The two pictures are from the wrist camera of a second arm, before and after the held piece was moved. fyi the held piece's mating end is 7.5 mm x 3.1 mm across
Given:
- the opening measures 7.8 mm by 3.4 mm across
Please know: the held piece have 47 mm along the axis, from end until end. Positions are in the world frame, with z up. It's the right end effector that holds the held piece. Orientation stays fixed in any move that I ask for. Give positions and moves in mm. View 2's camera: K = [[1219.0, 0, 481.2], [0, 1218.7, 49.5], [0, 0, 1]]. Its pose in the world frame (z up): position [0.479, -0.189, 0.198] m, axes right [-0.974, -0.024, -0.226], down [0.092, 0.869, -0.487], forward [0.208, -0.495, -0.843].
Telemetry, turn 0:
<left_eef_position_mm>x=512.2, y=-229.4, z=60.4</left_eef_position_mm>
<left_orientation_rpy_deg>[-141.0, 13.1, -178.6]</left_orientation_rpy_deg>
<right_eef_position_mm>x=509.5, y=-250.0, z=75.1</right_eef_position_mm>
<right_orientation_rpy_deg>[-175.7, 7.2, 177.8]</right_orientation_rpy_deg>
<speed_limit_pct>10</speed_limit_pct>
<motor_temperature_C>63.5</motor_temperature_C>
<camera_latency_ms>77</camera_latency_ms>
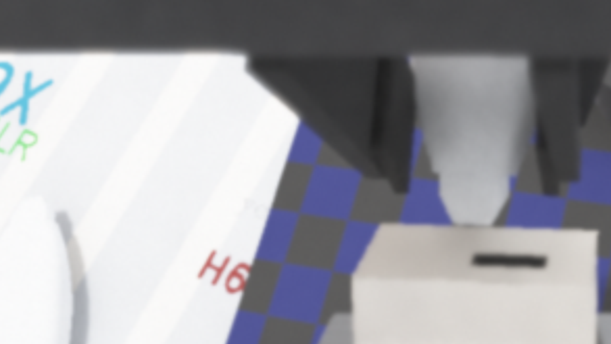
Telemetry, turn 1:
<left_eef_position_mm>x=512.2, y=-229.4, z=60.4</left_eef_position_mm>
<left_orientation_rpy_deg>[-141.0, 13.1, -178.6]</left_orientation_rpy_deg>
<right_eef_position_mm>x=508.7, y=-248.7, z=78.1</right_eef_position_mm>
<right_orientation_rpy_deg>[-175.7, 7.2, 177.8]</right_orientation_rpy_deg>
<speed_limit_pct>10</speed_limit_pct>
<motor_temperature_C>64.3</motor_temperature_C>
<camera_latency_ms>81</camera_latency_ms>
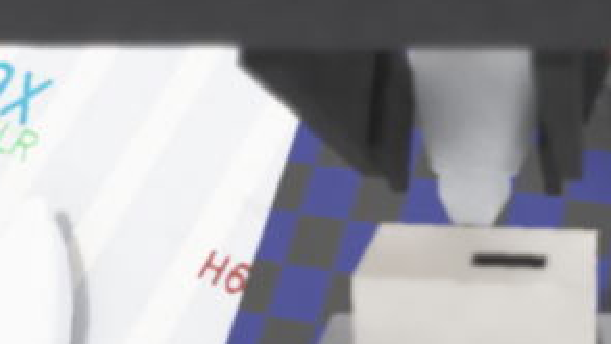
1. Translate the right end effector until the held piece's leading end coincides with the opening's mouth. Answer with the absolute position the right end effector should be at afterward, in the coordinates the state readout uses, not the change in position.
x=504.0, y=-243.5, z=80.1
